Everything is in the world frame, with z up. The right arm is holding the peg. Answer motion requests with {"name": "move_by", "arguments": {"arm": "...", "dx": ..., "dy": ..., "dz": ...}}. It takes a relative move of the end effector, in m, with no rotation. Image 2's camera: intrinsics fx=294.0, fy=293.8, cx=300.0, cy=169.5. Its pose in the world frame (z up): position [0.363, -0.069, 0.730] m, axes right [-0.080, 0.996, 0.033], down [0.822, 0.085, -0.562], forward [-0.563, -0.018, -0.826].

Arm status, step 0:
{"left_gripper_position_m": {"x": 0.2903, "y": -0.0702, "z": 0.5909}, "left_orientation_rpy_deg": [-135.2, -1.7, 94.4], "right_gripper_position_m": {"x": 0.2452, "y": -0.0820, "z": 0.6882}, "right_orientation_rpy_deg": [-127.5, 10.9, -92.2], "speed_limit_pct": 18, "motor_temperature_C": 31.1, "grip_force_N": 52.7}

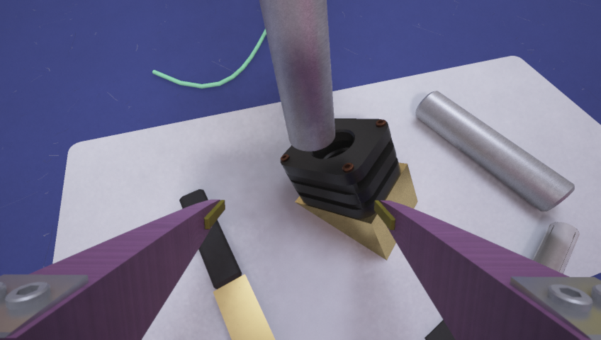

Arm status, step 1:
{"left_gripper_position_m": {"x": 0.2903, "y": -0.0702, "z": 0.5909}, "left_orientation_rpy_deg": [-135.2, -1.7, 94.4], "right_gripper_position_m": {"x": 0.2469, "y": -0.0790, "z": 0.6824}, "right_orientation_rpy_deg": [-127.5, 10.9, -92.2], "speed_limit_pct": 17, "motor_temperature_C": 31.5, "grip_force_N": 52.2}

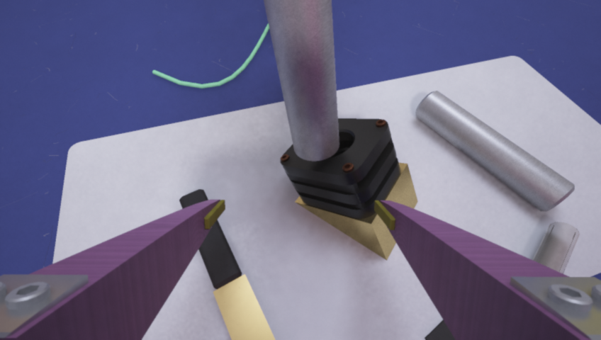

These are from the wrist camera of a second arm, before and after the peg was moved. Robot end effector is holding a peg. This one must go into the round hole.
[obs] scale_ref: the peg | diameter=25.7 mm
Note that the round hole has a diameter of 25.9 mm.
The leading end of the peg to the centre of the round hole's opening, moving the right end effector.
{"name": "move_by", "arguments": {"arm": "right", "dx": -0.0081, "dy": 0.0091, "dz": -0.0048}}
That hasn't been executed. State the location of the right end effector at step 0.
{"x": 0.2452, "y": -0.0820, "z": 0.6882}
